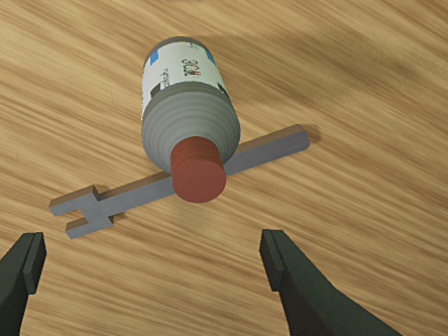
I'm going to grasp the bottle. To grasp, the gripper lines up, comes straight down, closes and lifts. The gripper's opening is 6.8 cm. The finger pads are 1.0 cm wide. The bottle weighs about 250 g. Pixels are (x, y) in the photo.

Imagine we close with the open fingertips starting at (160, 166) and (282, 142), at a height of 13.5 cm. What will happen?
It's held firmly, and lifts cleanly.
